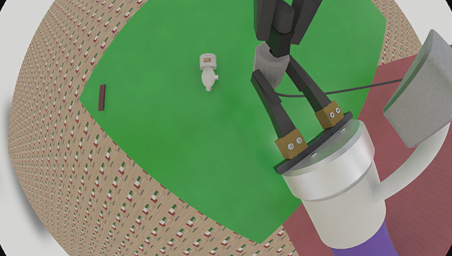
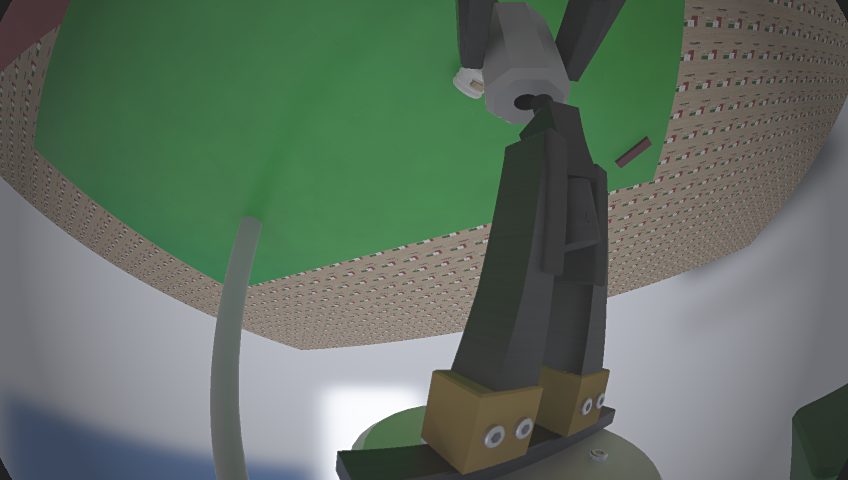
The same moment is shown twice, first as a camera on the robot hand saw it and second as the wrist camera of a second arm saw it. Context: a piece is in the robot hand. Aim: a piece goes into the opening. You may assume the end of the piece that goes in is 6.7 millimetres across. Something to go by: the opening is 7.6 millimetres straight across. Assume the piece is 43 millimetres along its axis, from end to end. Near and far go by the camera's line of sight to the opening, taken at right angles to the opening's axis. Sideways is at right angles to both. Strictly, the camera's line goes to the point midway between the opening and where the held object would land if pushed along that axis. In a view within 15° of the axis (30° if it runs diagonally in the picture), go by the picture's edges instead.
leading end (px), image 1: (276, 54)
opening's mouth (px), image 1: (274, 51)
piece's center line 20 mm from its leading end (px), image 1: (279, 34)
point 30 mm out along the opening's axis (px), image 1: (281, 20)
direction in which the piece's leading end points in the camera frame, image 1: [0.16, 0.25, 0.96]
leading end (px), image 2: (541, 100)
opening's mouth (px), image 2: (526, 102)
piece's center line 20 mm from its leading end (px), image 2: (558, 161)
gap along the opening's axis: 2.8 mm
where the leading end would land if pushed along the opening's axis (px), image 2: (539, 93)
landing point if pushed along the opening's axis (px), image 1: (275, 56)
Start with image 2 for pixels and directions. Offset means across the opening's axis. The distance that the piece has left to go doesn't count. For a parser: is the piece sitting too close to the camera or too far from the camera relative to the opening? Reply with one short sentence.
It is too close to the camera.
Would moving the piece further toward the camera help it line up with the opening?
No
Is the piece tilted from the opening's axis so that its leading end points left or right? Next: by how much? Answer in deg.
3.1° left
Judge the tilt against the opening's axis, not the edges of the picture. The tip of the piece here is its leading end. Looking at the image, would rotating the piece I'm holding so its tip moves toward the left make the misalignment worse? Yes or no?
Yes
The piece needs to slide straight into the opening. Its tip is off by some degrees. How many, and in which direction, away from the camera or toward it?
3.5 degrees, toward the camera.
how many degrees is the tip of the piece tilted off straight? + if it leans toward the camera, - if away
+3.5°
